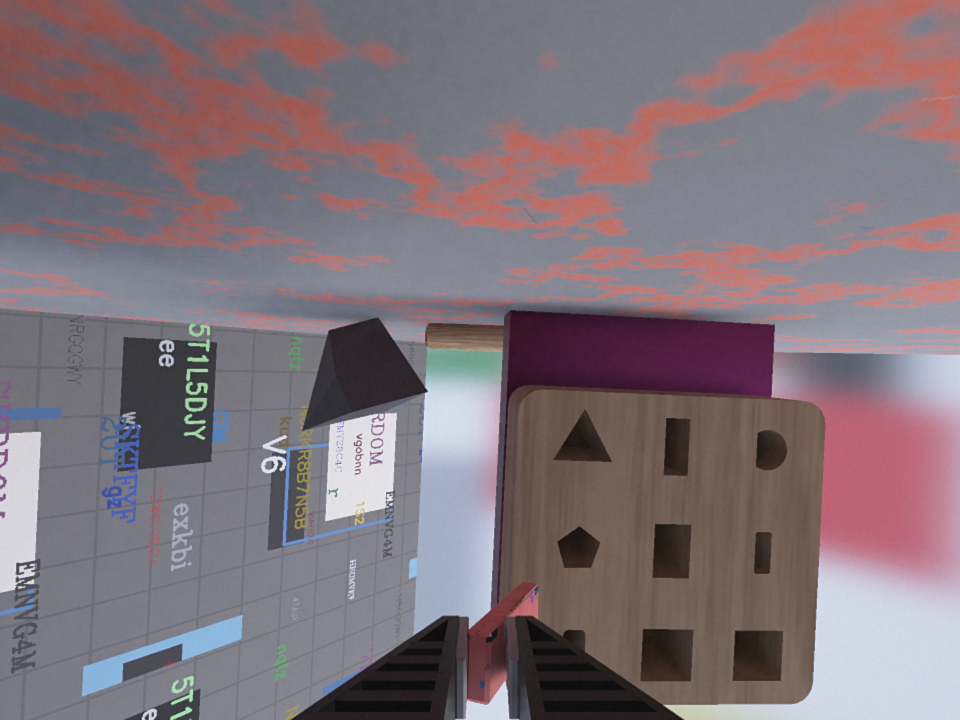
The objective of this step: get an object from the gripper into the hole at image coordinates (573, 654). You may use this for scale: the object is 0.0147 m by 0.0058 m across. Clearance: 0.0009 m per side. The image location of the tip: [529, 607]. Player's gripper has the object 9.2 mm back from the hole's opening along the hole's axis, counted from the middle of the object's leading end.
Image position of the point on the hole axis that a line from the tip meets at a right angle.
[580, 673]

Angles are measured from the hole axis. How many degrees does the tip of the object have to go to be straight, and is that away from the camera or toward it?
19°, toward the camera

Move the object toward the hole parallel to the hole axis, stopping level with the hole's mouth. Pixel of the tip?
[525, 593]

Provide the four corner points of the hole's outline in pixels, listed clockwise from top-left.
[563, 629], [586, 629], [583, 680], [561, 680]

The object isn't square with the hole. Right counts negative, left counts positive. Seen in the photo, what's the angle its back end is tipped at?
18°

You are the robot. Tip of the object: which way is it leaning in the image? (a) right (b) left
a

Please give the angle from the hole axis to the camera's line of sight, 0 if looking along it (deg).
34

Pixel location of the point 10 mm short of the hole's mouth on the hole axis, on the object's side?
[581, 675]

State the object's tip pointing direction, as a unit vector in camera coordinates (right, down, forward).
[0.34, 0.18, 0.92]

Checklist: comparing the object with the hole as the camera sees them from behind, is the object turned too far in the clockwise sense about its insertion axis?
No

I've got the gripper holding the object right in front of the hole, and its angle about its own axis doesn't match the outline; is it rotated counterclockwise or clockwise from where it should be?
It's rotated 3° counterclockwise from where it should be.

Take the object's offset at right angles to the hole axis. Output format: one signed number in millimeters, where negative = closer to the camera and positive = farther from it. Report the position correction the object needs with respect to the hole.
25
